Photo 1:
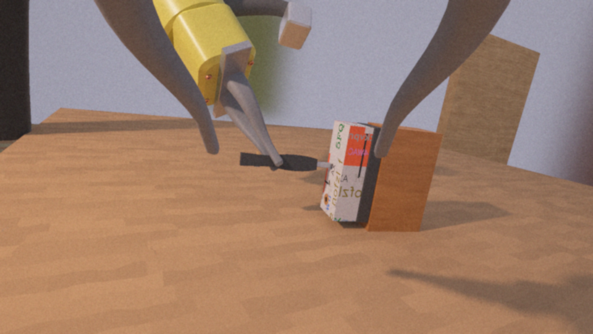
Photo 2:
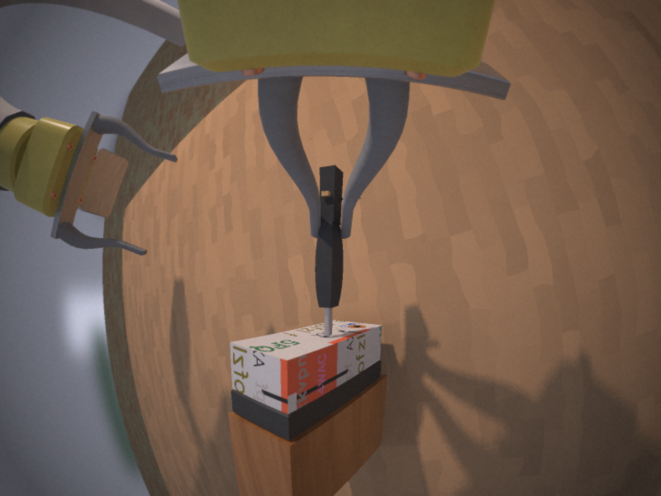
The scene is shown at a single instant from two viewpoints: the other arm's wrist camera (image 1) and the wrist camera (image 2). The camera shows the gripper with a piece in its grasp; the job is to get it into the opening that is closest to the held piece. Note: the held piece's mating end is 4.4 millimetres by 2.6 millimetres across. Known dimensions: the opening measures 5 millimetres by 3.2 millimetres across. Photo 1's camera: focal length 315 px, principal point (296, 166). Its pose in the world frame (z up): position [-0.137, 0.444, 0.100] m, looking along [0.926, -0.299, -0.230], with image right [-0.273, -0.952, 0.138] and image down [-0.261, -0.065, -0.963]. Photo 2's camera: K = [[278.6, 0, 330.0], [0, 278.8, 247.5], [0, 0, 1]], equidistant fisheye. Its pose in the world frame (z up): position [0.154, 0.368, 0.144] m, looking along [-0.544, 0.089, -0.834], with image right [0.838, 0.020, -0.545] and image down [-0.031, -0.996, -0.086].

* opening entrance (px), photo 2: (327, 336)
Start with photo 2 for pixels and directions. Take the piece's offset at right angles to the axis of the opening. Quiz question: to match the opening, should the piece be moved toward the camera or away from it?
Away from it
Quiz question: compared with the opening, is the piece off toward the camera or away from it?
Toward it
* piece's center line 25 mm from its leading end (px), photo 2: (329, 276)
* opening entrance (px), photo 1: (331, 166)
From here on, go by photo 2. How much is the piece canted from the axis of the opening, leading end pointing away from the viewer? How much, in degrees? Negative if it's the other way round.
0
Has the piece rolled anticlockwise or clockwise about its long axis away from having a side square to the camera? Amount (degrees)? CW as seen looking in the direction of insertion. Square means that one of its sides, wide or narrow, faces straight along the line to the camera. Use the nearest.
Hard to tell from this view: somewhere between 60° clockwise and 15° clockwise. I'd look again from closer, or from another side.
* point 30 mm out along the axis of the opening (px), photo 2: (328, 266)
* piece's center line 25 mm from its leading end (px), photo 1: (300, 163)
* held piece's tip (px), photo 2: (328, 335)
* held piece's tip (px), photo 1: (330, 165)
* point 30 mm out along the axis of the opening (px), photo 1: (296, 164)
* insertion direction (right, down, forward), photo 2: [-0.02, 1.00, -0.09]
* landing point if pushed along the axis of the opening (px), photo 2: (328, 337)
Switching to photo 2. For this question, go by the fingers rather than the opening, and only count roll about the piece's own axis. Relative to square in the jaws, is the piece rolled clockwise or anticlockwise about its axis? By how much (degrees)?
Hard to tell from this view: probably between 57° clockwise and 12° clockwise. I'd look again from closer, or from another side.
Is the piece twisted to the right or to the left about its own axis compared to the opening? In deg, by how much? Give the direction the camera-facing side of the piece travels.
Hard to tell from this view: somewhere between 9° left and 37° right. A closer look or another angle would help.
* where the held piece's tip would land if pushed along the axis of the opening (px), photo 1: (331, 165)
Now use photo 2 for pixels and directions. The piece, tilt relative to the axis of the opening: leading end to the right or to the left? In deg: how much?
0°
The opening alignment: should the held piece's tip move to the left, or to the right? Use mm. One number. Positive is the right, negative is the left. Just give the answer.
-0.5
